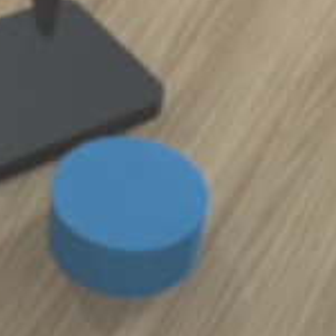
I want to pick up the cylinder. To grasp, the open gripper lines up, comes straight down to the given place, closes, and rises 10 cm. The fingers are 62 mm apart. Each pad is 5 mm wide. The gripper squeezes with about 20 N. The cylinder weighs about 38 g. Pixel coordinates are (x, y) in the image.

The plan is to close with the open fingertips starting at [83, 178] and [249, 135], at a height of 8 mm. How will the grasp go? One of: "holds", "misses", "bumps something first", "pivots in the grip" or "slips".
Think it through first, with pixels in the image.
Way in: a finger hits the cylinder at [84, 145].
Answer: bumps something first
